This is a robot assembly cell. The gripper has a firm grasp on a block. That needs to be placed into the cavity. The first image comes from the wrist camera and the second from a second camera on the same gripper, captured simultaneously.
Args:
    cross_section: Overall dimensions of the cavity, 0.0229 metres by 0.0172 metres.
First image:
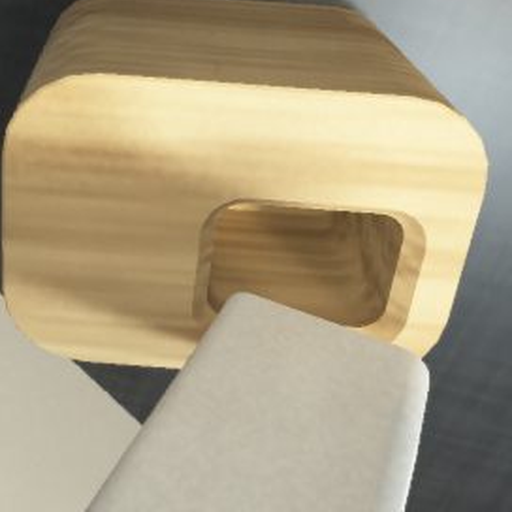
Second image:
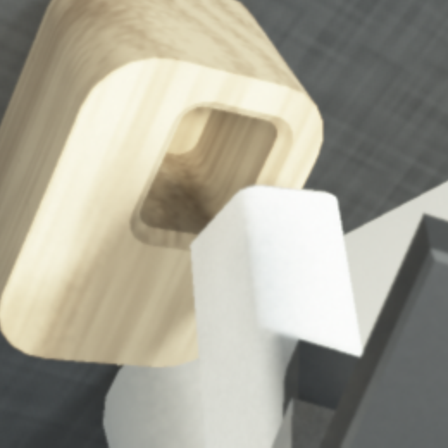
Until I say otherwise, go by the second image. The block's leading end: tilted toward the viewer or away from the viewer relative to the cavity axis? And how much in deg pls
Toward, 22°
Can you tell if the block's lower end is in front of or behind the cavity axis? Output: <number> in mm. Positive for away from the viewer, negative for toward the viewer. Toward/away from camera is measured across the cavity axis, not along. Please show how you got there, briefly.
The second image: leading end at (261, 219), cavity at (212, 180)
The first image: leading end at (318, 373), cavity at (306, 278)
Let g be the gap along the axis, d the offset away from the second image's camera, and s the offset to the right in the second image
s ≈ 4.0 mm
In the second image it looks 8.7 mm out along the axis: 0.62 g + 0.79 d - 0.02 s = 8.7
In the first image it looks -1.8 mm across the axis (right is positive): -0.92 d + 0.38 s = -1.8
Solving: g = 9.6 mm, d = 3.6 mm
Answer: +3.6
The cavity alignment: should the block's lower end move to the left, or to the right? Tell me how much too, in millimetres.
Left, 4.0 mm
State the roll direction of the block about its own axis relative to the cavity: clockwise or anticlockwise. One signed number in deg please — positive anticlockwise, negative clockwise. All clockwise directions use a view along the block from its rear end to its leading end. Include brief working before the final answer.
Across its leading end, its midline runs from (217, 215) to (304, 223)
Matched to the cavity, that would run from (219, 213) to (302, 225)
So it's rolled about 5° anticlockwise
Answer: +5
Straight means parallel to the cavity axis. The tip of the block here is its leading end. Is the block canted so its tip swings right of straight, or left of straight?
Right
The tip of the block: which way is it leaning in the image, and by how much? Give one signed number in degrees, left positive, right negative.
-19°
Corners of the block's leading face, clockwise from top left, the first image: (235, 289), (425, 356), (406, 463), (231, 388)
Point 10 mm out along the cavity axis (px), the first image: (324, 338)
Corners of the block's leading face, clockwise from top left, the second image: (246, 183), (335, 193), (275, 251), (190, 244)
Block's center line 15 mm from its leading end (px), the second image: (273, 314)
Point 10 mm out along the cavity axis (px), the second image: (230, 217)
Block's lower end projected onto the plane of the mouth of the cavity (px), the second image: (243, 184)
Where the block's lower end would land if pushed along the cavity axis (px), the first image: (301, 314)
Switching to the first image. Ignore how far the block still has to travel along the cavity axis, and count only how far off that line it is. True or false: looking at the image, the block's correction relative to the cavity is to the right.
True
